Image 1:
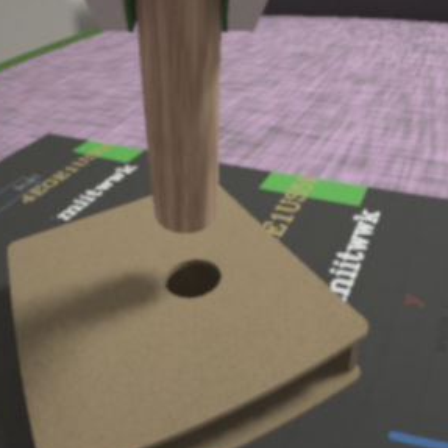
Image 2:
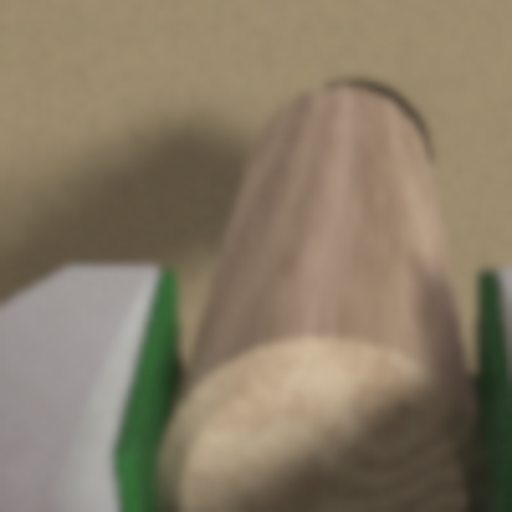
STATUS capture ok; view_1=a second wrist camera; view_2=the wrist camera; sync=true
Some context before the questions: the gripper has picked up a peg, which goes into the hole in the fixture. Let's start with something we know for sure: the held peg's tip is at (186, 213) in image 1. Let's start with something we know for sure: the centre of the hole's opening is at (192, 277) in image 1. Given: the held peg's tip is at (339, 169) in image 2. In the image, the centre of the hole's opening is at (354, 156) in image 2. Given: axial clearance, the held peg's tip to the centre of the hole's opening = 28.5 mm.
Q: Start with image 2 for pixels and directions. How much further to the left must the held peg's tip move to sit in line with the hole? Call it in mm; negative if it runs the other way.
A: 2.3

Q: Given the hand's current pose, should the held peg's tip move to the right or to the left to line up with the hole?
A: left

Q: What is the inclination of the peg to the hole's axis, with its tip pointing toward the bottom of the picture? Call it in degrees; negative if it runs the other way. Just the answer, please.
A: -11

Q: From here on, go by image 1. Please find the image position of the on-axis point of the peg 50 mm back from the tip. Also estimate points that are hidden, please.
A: (180, 73)

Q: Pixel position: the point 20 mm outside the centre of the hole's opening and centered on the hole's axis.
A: (183, 234)

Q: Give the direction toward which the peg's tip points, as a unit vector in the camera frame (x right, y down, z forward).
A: [-0.03, 0.81, 0.59]

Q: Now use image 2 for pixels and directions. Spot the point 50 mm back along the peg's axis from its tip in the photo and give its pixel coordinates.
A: (332, 321)

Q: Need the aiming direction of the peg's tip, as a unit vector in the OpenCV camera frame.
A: [0.00, -0.27, 0.96]

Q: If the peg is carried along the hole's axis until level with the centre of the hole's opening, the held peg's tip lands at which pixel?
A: (371, 157)

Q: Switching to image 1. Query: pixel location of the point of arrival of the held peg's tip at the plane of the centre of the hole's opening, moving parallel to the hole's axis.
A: (199, 277)
